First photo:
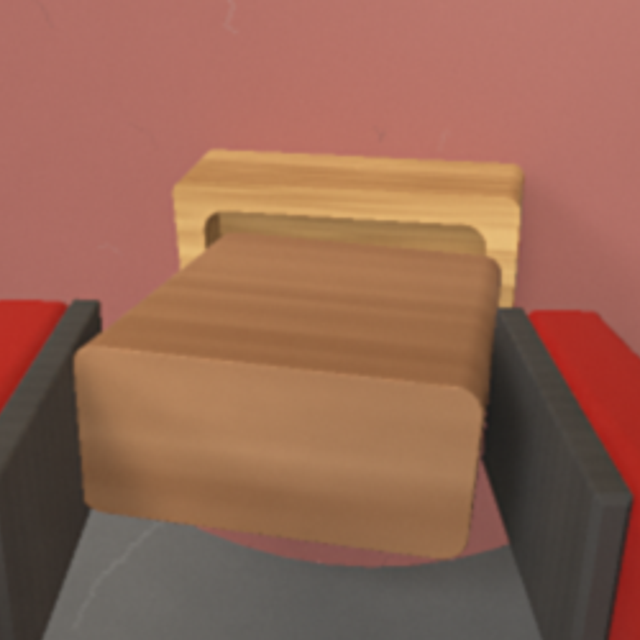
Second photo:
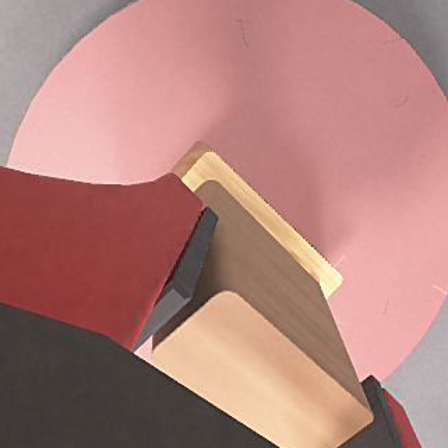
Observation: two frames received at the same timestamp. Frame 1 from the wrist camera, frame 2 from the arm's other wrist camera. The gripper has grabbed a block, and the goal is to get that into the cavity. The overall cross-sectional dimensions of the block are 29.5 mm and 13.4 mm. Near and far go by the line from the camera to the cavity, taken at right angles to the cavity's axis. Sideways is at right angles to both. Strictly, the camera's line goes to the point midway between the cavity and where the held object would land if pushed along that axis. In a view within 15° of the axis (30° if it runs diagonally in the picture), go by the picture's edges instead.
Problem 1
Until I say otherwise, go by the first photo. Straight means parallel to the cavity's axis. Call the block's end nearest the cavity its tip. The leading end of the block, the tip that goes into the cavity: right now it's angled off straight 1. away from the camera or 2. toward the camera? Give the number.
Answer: 1

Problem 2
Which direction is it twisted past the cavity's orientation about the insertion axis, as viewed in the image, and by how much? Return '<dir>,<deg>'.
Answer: clockwise,2

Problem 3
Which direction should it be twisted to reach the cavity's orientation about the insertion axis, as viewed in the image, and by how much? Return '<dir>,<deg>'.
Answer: counterclockwise,2

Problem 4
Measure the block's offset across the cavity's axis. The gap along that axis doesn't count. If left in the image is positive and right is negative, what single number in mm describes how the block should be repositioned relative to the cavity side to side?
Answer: +2.3 mm

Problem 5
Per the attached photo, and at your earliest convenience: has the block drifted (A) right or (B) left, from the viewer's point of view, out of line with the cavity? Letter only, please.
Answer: A
